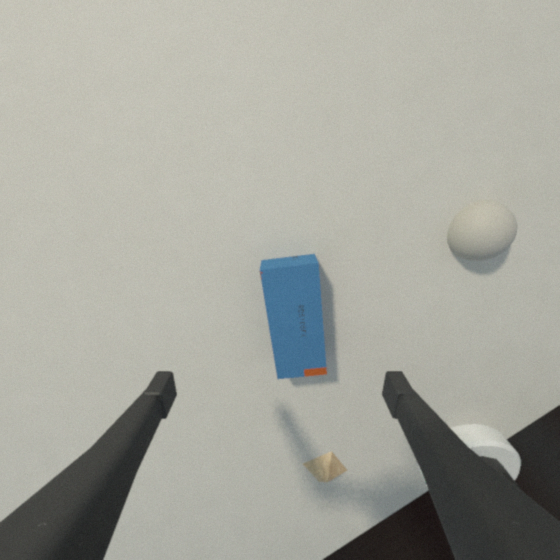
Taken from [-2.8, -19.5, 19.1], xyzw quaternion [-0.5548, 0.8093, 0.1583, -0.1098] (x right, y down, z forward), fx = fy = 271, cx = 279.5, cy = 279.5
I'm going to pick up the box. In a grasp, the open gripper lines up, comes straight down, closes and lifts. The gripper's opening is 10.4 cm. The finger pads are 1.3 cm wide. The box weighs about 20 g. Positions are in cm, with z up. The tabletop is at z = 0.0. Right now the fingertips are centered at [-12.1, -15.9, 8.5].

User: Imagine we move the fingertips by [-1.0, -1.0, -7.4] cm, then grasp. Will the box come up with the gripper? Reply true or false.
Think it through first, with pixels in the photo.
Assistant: Open fingertips: [228, 318] and [365, 318]
Their height above the table: 1.1 cm
Way in: clear.
The fingers overlap it by 1.1 cm from their tips.
Width at the pads: 4.0 cm
Once gripped, the pads press on it about 5° from head-on.
Weight: about 20 g
Center of mass: [295, 319], 0.1 cm horizontally from the middle of where it's gripped
The pads can hold that.
Answer: true

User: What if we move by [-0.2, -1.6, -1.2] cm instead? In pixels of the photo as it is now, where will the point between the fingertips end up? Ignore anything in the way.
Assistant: [308, 361]

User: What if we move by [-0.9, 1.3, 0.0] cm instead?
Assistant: [262, 403]

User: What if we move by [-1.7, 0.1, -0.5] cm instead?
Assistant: [288, 399]

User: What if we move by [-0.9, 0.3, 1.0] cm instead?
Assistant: [279, 412]

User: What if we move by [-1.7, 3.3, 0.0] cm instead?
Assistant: [233, 423]

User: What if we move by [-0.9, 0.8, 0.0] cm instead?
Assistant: [271, 399]

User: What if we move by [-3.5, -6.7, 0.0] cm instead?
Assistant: [425, 396]

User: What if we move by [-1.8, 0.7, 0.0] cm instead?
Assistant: [279, 411]
